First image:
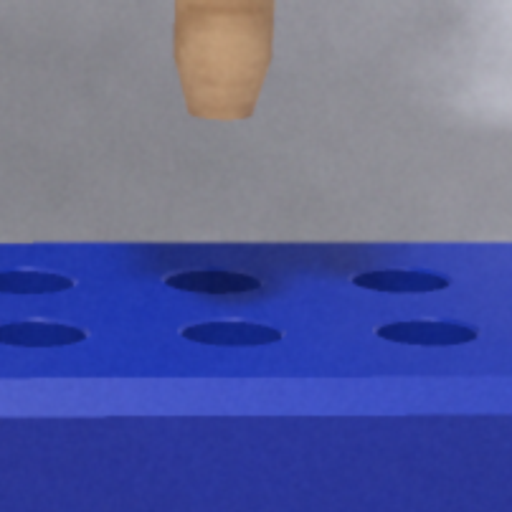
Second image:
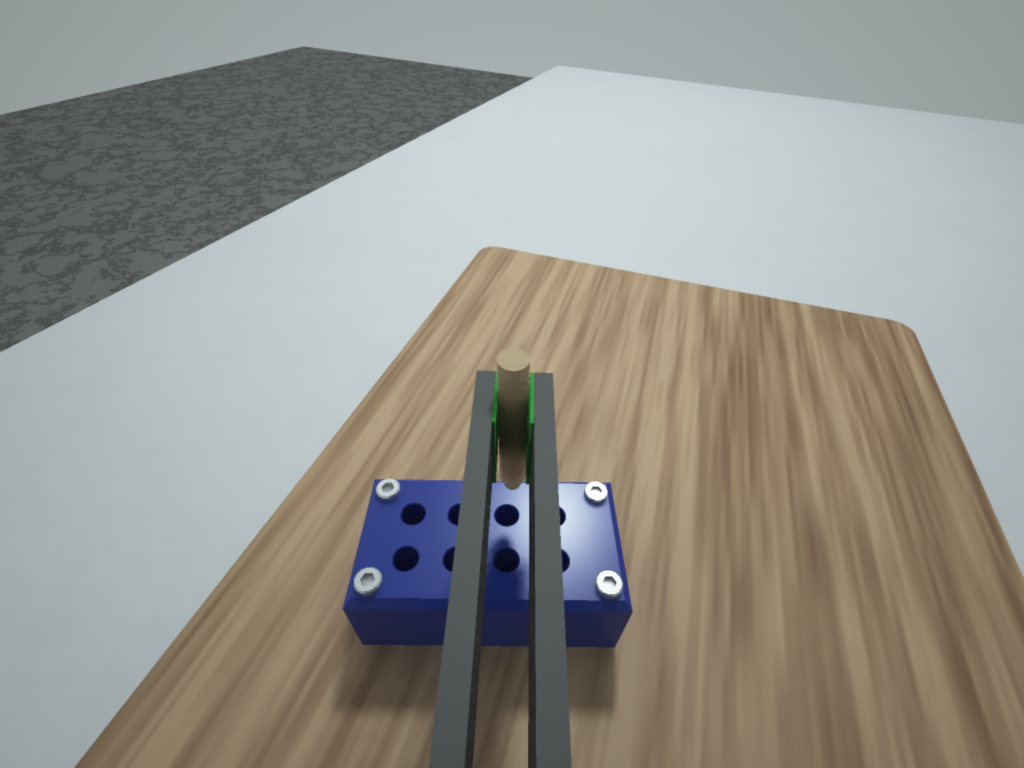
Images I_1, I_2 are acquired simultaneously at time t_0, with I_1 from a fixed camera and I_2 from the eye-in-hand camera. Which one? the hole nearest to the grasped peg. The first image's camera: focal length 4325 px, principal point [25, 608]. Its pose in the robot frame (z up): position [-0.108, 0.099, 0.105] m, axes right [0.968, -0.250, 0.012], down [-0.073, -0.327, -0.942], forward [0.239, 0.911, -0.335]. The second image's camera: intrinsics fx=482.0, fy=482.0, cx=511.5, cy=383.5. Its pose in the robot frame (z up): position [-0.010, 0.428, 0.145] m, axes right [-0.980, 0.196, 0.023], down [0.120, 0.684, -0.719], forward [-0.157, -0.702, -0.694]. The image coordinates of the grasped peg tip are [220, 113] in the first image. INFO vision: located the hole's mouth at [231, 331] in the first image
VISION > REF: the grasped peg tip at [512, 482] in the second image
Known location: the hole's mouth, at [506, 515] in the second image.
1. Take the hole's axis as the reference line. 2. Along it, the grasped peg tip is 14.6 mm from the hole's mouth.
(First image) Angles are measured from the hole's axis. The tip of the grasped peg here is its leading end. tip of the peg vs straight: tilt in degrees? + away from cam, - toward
-3°
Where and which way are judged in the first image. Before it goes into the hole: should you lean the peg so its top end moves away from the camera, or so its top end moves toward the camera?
toward
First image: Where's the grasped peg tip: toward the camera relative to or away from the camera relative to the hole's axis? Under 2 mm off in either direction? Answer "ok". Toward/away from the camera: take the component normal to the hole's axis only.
ok
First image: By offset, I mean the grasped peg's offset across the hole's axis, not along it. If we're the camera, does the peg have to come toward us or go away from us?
away from us
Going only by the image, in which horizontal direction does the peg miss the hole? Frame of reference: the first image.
Leftward
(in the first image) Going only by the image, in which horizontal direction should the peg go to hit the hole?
Rightward
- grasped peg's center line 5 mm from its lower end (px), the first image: [223, 36]
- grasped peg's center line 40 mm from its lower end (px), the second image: [513, 371]
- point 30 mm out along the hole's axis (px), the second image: [508, 446]
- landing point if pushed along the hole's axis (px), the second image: [511, 513]
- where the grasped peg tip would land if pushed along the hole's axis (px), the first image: [214, 333]
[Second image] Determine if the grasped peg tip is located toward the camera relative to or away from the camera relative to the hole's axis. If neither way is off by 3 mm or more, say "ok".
ok
